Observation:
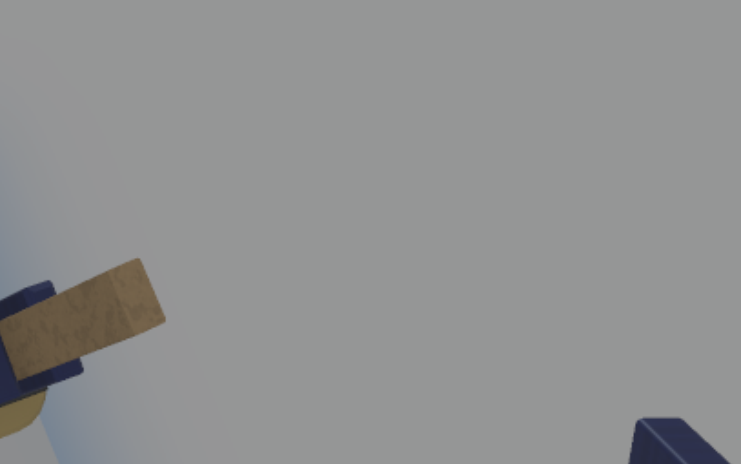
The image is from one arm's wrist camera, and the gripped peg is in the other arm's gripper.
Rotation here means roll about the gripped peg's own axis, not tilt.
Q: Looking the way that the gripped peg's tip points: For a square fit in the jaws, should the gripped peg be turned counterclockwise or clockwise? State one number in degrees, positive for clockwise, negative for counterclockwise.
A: -4
